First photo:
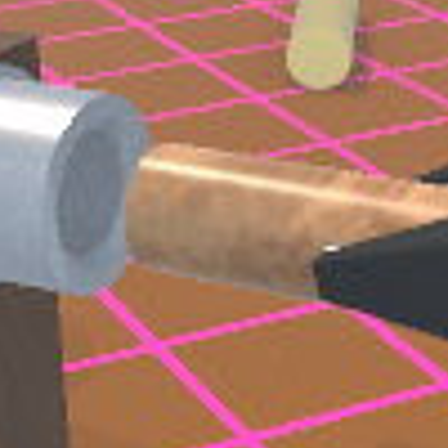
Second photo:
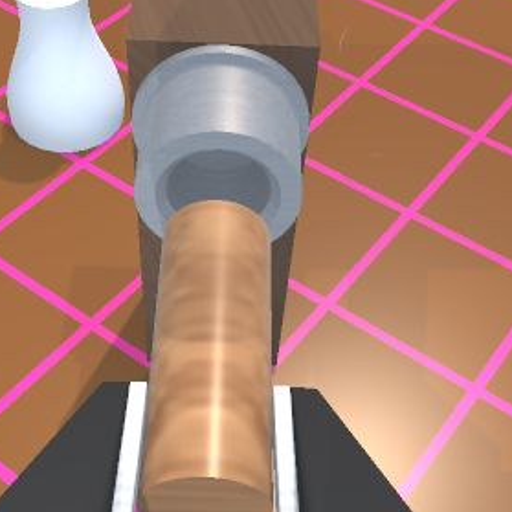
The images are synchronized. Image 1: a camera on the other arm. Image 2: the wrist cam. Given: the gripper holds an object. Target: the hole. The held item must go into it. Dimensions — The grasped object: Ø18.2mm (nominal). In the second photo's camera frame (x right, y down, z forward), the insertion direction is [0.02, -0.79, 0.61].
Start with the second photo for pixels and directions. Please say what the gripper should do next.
It's lined up and straight, so push it straight in.
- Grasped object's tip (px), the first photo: [158, 205]
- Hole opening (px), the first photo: [99, 195]
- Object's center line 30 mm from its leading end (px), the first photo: [349, 239]
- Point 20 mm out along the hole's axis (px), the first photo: [220, 216]
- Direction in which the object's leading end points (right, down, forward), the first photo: [-0.88, -0.13, 0.45]
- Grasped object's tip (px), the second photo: [216, 239]
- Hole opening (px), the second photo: [218, 198]
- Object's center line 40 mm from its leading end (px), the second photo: [207, 446]
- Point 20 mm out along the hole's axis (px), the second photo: [215, 284]
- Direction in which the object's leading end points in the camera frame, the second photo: [0.03, -0.79, 0.61]
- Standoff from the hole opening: 0.99 cm
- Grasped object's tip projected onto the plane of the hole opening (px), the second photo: [217, 198]
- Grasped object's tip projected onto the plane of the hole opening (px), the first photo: [99, 195]
